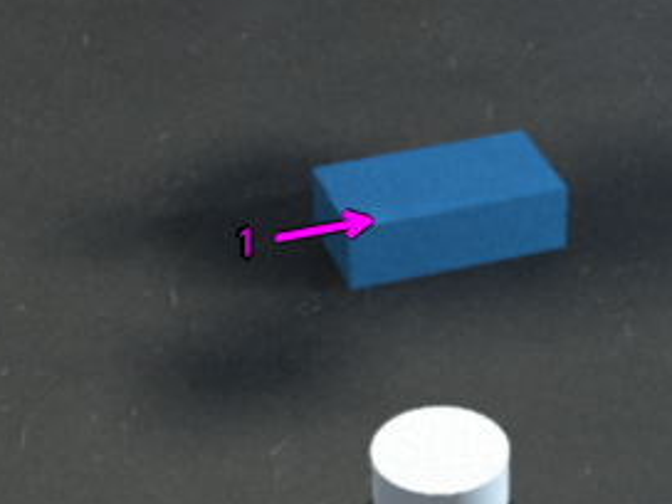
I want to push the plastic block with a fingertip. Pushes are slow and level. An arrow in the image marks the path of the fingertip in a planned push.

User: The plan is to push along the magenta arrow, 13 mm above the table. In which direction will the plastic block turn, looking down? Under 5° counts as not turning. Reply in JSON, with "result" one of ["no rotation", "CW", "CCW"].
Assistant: {"result": "no rotation"}
